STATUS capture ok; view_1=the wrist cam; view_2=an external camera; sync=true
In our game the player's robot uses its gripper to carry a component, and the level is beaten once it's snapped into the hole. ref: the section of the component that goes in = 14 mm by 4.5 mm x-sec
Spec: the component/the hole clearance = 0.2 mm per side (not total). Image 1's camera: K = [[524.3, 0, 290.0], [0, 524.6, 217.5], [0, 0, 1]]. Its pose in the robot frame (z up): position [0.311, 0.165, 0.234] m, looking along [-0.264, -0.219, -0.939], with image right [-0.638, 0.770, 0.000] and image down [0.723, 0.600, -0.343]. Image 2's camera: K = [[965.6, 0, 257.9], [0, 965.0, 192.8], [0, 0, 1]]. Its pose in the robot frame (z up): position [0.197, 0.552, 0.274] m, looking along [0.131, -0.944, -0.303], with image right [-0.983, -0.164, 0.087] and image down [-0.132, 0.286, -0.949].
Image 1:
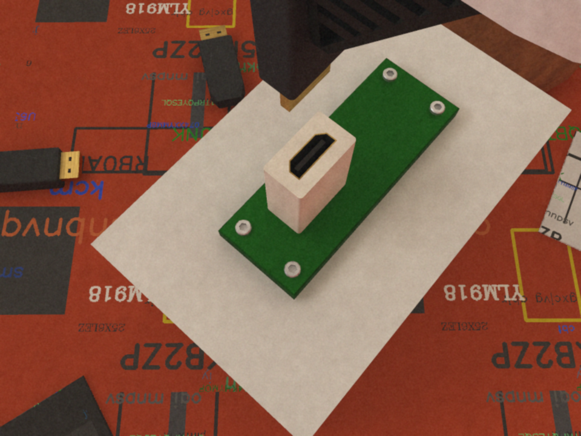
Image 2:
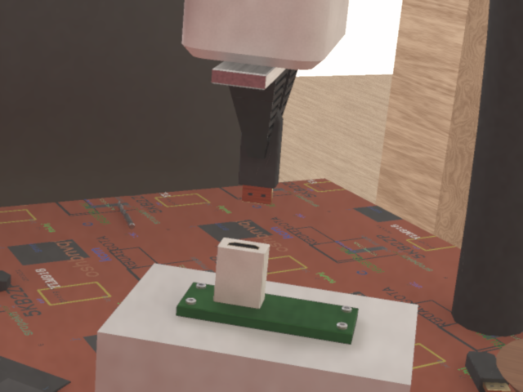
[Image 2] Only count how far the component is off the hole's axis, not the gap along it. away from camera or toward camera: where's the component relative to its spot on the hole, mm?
away from camera, 5.4 mm

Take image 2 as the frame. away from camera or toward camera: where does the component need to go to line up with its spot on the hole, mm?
toward camera, 5.4 mm

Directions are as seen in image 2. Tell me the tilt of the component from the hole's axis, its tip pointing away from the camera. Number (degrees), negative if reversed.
-0.2

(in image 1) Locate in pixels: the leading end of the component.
(302,86)

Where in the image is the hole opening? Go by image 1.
(310,153)

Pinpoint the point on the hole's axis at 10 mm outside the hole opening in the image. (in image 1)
(311,134)

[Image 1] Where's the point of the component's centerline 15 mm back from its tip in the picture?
(303,44)

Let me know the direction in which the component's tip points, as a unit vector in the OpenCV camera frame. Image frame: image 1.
[0.01, 0.33, 0.94]

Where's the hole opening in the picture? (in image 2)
(243,245)

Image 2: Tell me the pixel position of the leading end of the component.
(257,202)

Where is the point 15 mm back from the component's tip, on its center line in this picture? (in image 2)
(259,171)

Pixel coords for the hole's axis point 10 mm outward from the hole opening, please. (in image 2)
(245,225)

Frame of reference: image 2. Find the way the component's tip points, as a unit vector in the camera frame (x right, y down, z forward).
[-0.07, 0.95, 0.30]

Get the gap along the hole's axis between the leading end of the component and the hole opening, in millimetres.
20.3

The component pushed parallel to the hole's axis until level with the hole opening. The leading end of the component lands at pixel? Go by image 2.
(253,242)

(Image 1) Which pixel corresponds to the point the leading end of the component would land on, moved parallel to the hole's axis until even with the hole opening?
(300,131)
